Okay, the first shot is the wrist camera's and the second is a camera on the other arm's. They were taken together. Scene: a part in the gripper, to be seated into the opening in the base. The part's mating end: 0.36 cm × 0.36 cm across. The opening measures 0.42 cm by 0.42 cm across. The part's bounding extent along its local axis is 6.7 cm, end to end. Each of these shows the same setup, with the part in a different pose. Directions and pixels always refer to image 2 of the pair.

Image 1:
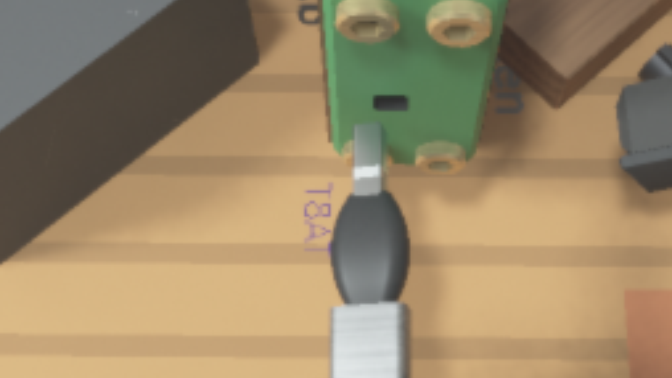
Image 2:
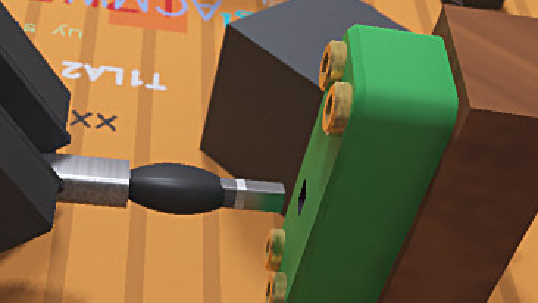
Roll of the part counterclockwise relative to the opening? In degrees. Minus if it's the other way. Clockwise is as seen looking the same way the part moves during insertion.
15
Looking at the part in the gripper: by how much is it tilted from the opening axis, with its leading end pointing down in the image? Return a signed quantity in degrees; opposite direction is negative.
-3
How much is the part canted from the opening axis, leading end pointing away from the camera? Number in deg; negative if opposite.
1
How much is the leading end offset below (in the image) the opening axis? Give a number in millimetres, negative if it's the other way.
0.5
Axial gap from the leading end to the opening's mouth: 2.3 mm

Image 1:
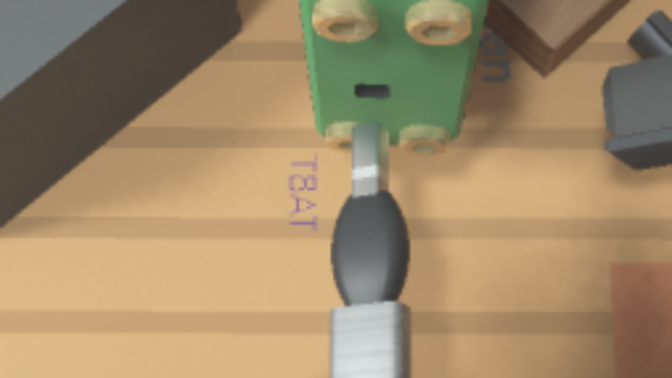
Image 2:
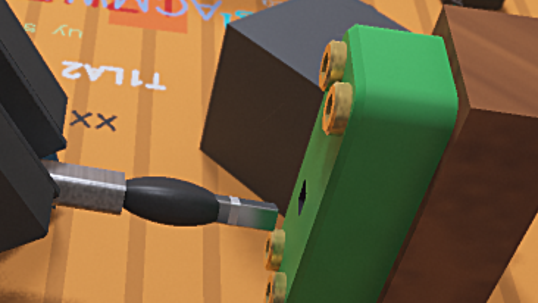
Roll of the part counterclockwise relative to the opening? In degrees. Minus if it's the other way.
24
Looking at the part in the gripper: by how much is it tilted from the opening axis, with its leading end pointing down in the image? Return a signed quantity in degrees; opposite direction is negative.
1
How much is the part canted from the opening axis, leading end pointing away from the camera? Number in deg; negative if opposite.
4
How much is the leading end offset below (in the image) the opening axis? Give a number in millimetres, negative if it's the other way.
3.6
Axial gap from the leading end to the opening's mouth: 3.0 mm

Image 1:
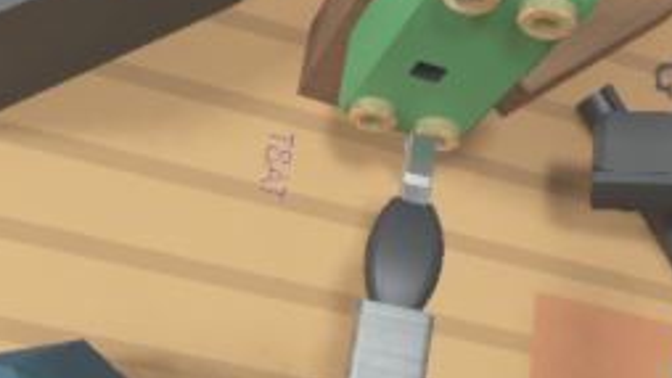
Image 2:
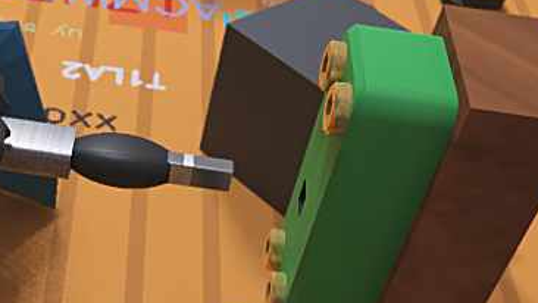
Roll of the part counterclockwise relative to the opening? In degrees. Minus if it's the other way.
9
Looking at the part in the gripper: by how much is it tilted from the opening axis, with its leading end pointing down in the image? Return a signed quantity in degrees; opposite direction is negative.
0
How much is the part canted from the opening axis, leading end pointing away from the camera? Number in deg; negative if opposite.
0
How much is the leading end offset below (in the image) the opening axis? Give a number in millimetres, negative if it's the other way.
-1.5
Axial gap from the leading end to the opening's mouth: 11.0 mm

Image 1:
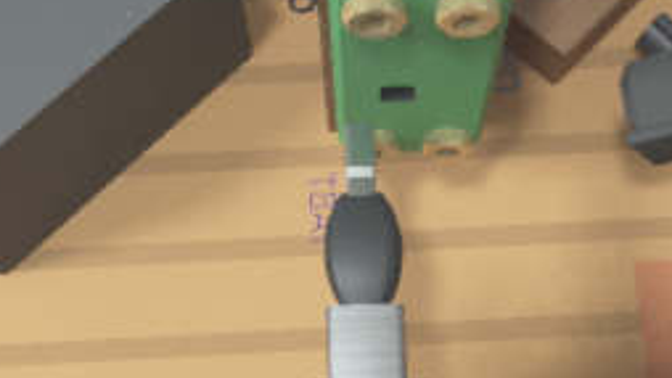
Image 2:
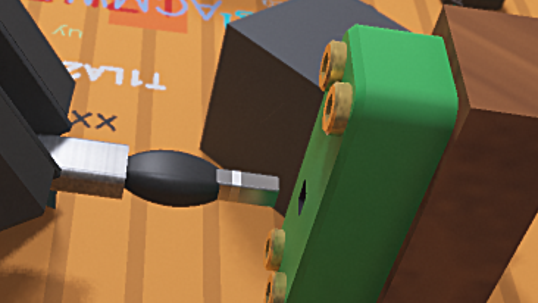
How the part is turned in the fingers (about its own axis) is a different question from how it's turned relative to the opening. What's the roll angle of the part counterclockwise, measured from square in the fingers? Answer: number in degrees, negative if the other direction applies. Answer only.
0
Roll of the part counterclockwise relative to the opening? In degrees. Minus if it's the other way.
0
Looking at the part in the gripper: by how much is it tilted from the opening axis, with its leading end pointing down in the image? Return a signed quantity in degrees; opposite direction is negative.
-1
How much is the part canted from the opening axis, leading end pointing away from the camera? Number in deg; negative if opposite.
1
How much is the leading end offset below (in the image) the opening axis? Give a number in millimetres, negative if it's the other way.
-0.2
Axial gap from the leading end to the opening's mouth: 3.0 mm

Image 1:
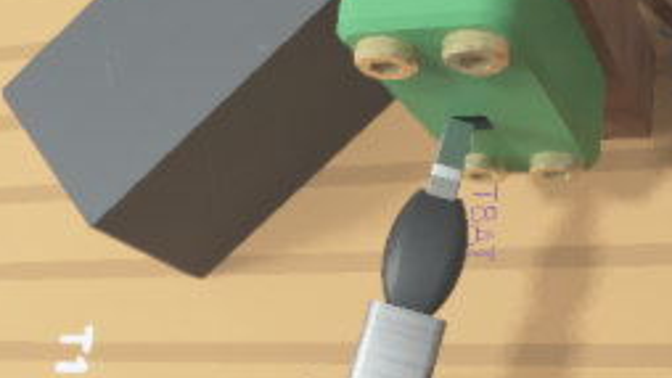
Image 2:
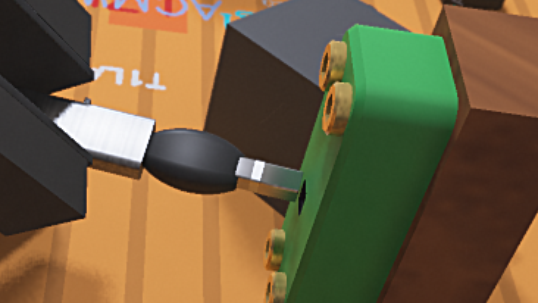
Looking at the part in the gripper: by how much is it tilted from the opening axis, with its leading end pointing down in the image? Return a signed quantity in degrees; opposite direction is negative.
5
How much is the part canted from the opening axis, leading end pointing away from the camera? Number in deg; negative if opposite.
-9
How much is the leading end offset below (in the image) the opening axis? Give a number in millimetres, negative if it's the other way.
-1.5
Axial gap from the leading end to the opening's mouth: 0.6 mm

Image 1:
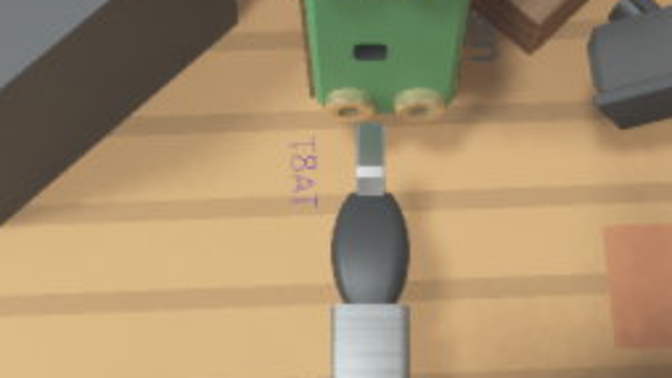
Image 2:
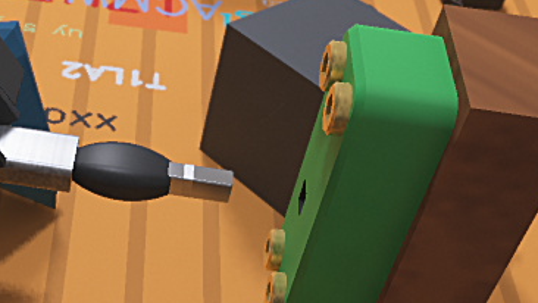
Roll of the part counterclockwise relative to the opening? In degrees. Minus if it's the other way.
0
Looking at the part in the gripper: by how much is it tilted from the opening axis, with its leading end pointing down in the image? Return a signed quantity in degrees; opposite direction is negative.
0
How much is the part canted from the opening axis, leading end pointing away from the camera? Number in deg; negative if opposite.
0
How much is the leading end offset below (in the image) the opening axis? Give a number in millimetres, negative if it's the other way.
0.0
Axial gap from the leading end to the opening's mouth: 10.7 mm
